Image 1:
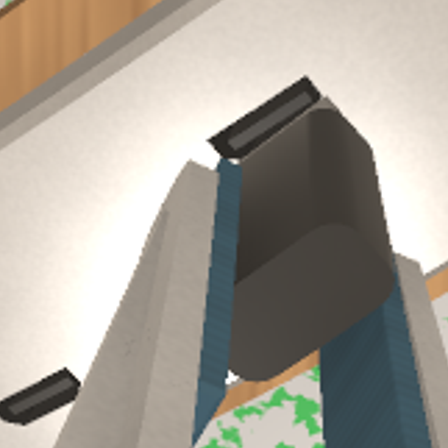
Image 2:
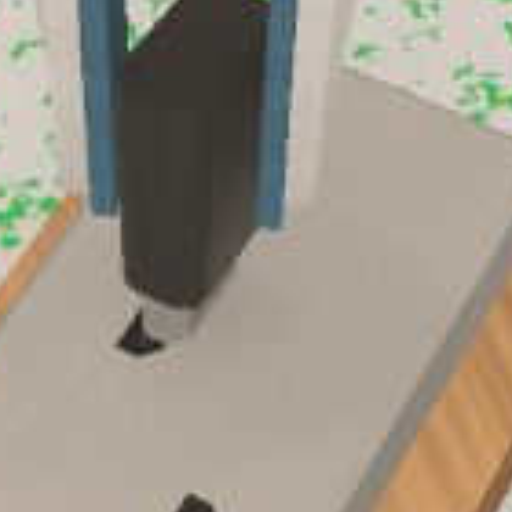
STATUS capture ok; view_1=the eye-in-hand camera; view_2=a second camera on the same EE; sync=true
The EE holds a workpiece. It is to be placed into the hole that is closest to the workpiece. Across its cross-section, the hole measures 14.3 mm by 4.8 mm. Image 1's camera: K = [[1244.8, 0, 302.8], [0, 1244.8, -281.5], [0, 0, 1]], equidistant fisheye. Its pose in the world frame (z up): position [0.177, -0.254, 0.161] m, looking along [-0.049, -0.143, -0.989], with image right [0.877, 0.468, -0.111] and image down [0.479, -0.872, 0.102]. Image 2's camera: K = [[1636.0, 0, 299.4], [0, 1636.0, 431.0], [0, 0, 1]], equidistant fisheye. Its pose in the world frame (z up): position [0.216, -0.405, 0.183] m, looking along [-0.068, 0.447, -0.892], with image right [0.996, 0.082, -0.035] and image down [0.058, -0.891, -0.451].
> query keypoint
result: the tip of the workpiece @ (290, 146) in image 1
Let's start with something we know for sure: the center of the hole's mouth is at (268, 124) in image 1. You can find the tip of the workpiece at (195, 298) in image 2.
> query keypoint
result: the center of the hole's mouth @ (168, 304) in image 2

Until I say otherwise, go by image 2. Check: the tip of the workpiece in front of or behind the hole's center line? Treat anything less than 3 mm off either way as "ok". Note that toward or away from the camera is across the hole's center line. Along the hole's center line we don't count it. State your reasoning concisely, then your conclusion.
Image 2: tip at (195, 298), hole at (168, 304)
Image 1: tip at (290, 146), hole at (268, 124)
Let g be the gap along the axis, d the offset away from image 2's camera, and s the offset to the right in image 2
s ≈ 2.9 mm
In image 2 it looks 0.1 mm out along the axis: 0.53 g + 0.85 d - 0.01 s = 0.1
In image 1 it looks 1.6 mm out along the axis: 0.43 g - 0.9 d - 0.08 s = 1.6
Solving: g = 2.0 mm, d = -1.1 mm
Answer: ok

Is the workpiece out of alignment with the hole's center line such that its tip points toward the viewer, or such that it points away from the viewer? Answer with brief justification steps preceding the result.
Tip at (195, 298)
30 mm back along its center line: (197, 99)
If it were straight, that would be at (165, 128)
The difference has a component of 24.3 px away from the viewer
At about 8.45 px/mm, that's 24.3 / 8.45 = 2.9 mm
Its tail end leans asin(2.9 / 30) = 6° that way, so its tip points toward the viewer
Answer: Toward

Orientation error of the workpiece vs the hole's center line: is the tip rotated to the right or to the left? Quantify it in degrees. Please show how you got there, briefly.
Tip at (195, 298)
30 mm back along its center line: (197, 99)
If it were straight, that would be at (165, 128)
The difference has a component of 36.4 px to the right
At about 10.85 px/mm, that's 36.4 / 10.85 = 3.4 mm
Its tail end leans asin(3.4 / 30) = 7° that way, so its tip points to the left
Answer: Left, 7°
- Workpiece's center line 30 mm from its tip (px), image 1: (293, 267)
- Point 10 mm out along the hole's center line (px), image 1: (255, 162)
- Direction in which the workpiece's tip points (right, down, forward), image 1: [-0.02, -0.03, 1.00]
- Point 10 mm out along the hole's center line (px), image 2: (158, 254)
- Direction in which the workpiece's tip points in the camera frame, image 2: [-0.06, 0.55, 0.83]
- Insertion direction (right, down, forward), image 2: [0.03, 0.45, 0.89]
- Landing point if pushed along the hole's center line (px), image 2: (196, 308)
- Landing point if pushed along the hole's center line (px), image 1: (292, 138)
